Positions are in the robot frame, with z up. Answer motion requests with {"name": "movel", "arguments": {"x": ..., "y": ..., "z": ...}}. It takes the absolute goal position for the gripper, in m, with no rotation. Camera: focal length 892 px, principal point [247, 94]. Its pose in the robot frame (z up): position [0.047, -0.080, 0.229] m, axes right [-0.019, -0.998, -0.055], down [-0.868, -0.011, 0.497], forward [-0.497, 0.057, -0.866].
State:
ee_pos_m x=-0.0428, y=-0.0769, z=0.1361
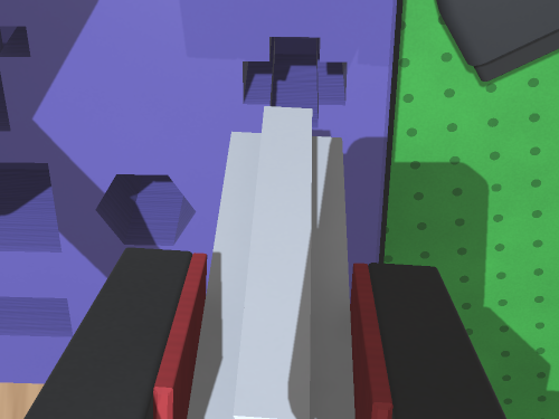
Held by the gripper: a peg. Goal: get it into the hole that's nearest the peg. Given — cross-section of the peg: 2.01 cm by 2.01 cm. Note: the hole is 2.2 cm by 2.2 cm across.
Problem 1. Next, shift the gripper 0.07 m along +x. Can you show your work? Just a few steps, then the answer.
Now at x=-0.0428, y=-0.0769, z=0.1361
Move by x=0.0700, y=0.0000, z=0.0000
x: -0.0428 + 0.0700 = 0.0272
y: -0.0769 + 0.0000 = -0.0769
z: 0.1361 + 0.0000 = 0.1361
Answer: {"name": "movel", "arguments": {"x": 0.0272, "y": -0.0769, "z": 0.1361}}
